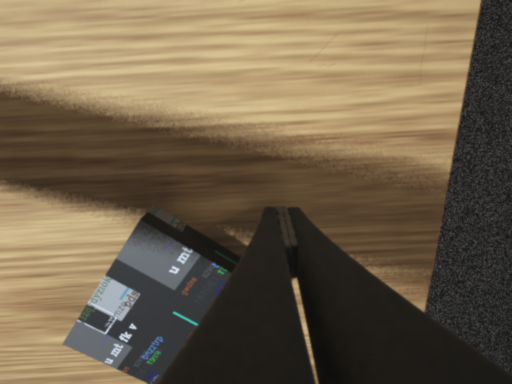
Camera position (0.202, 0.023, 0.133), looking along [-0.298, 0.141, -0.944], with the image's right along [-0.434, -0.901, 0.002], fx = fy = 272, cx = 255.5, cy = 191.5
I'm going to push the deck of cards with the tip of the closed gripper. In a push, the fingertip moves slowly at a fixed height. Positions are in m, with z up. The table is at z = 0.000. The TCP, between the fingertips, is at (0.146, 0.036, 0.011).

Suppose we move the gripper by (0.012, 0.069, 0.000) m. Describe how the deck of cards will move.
It slides, and turns counterclockwise by about 25° (seen from above).
